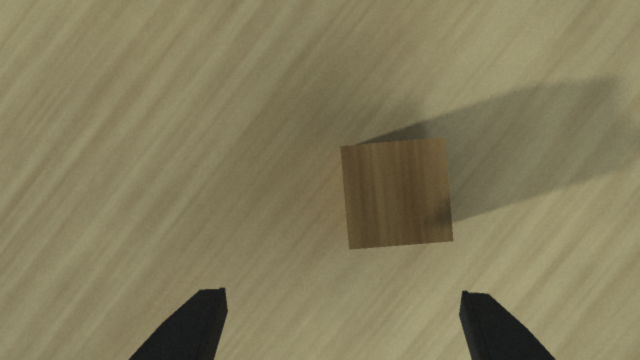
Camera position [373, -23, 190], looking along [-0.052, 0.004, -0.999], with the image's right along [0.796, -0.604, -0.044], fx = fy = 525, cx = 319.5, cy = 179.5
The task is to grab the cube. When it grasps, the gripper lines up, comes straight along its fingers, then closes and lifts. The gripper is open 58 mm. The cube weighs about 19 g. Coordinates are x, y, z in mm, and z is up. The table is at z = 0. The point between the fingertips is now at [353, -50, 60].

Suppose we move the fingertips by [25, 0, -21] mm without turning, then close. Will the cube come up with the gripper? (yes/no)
no

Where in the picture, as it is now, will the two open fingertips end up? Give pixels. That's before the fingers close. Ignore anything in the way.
[309, 228] and [513, 230]

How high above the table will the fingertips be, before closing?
39 mm

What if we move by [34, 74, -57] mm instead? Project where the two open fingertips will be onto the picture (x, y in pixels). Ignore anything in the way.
[212, 36] and [375, 35]

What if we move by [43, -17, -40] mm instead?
[391, 230] and [574, 231]

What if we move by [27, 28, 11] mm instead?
[234, 144] and [493, 145]

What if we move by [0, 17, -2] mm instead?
[189, 245] and [418, 247]

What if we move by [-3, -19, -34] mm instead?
[279, 327] and [465, 330]

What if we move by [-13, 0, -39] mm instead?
[221, 292] and [400, 294]
